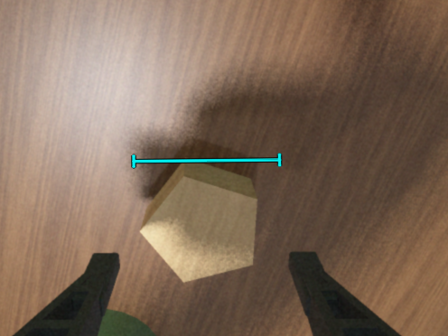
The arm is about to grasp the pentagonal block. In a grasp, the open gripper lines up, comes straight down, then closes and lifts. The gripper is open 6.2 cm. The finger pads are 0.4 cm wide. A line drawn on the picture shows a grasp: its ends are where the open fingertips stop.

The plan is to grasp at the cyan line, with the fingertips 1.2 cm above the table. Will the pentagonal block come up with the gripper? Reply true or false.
false
